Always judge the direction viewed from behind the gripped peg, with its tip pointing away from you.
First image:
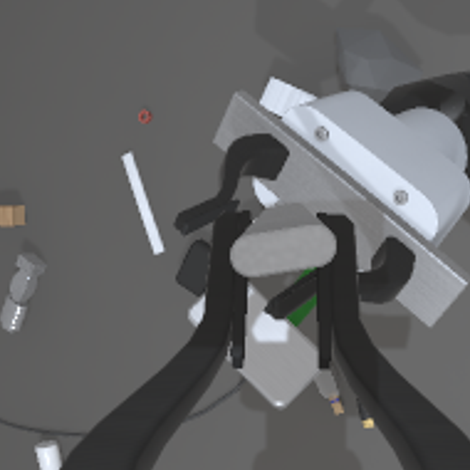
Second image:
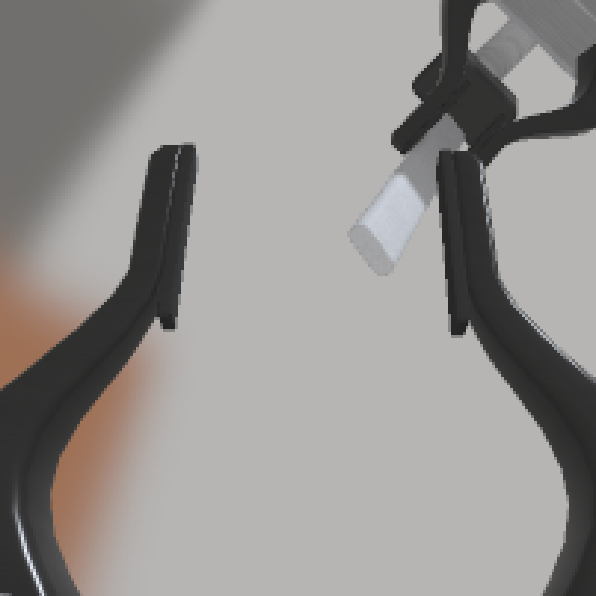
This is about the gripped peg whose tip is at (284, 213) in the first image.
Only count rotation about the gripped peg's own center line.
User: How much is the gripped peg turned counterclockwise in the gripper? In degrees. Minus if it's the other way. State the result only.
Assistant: 10
